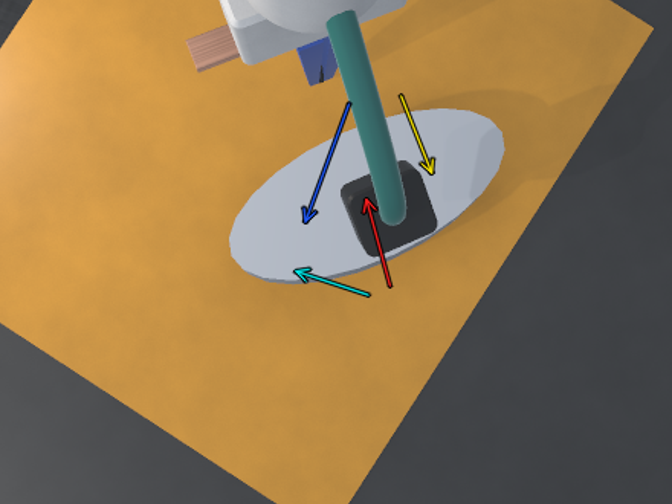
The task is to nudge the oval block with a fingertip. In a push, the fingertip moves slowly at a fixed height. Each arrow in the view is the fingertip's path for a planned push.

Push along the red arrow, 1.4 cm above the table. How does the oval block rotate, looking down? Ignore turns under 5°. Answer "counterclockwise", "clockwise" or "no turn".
no turn
